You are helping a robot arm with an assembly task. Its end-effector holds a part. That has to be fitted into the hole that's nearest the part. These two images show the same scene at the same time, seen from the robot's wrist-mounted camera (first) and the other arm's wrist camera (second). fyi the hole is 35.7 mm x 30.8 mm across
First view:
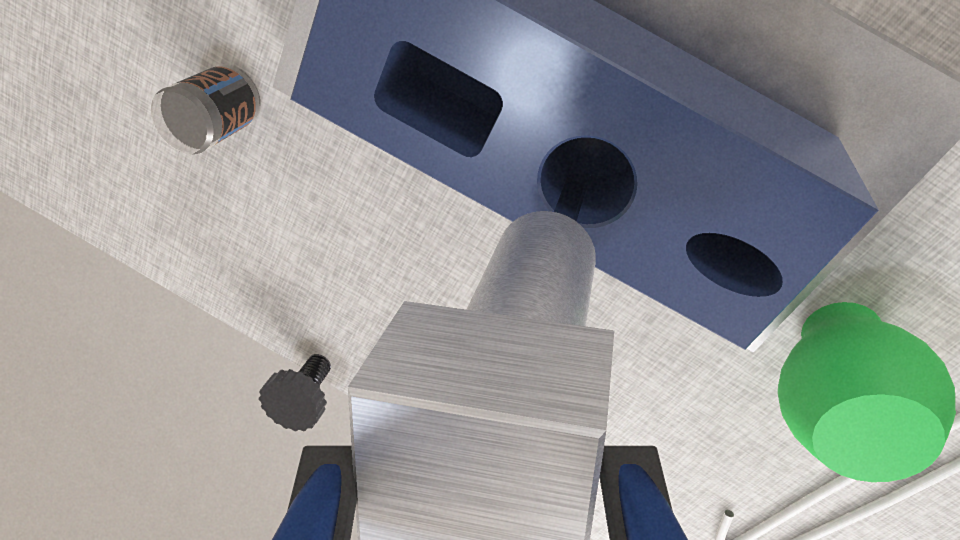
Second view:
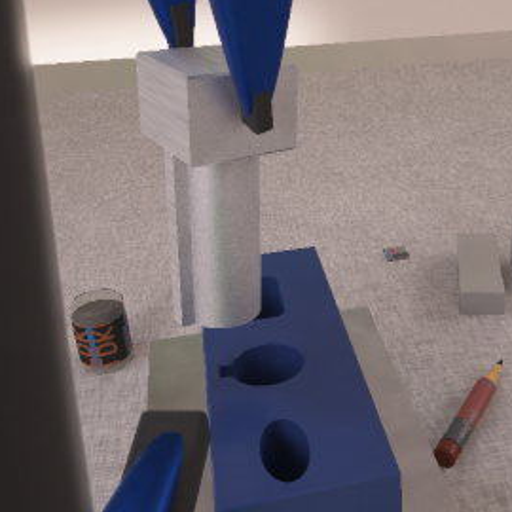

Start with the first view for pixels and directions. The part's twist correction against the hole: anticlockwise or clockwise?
The twist correction is clockwise.
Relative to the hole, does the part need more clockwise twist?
Yes.
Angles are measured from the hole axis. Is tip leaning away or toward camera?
away
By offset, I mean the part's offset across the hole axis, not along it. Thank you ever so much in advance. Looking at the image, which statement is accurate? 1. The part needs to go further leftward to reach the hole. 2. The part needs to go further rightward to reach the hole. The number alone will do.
2
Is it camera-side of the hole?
No.
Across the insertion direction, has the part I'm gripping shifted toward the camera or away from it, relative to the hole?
It has shifted away from the camera.
